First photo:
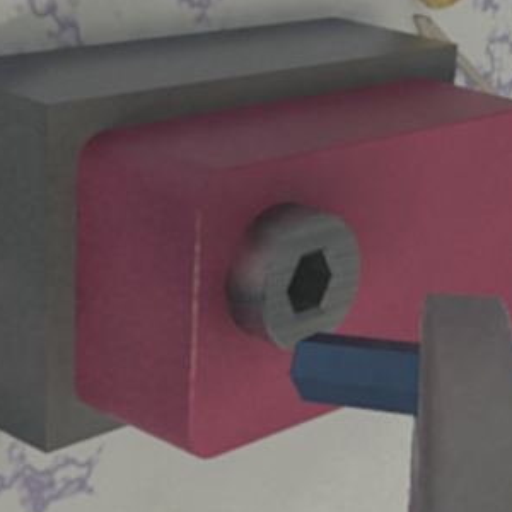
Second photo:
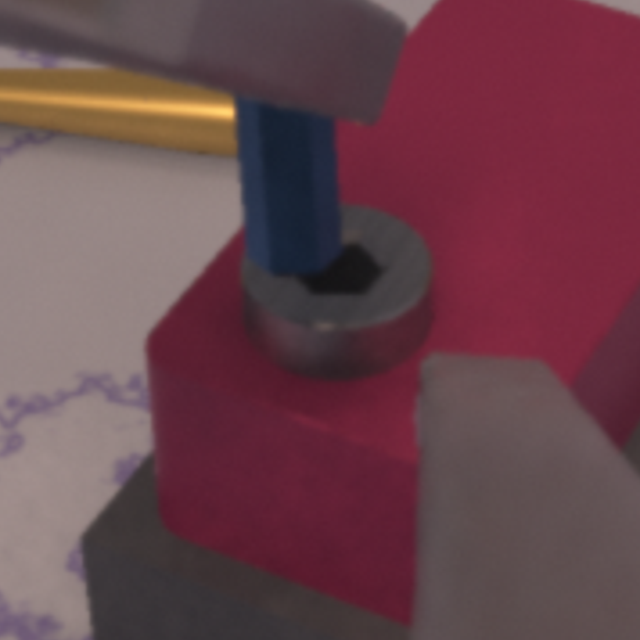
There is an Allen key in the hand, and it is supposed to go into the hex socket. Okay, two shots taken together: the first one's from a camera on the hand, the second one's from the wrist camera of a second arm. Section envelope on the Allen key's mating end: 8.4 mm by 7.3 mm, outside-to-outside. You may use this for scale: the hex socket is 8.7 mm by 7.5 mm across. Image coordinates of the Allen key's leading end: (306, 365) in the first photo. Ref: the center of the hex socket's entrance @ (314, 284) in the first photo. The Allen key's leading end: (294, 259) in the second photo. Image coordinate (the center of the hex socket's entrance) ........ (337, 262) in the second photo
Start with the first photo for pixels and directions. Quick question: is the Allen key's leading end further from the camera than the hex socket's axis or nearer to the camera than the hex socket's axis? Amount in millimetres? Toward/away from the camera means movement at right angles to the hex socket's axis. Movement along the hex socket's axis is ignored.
nearer, 11 mm
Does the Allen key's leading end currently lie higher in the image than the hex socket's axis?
no
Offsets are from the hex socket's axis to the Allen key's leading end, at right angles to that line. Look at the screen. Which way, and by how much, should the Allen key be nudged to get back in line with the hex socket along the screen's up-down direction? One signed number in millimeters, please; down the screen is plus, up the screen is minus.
-10 mm
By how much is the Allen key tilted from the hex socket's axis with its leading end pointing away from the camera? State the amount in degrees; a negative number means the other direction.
-6
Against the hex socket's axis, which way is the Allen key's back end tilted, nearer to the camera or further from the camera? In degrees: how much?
further, 6°
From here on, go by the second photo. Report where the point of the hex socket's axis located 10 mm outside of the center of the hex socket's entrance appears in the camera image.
(336, 177)
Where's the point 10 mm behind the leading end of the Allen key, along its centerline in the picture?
(287, 152)
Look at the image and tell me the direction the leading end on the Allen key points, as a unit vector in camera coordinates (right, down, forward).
[0.04, 0.82, 0.58]
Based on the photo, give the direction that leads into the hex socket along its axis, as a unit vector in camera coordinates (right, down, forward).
[-0.01, 0.66, 0.75]
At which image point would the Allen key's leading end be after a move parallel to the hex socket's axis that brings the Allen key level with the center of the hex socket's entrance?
(297, 365)
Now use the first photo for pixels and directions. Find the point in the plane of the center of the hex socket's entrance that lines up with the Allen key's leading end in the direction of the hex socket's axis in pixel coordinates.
(231, 336)
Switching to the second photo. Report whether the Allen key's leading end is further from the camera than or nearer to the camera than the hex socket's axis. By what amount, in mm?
nearer, 14 mm
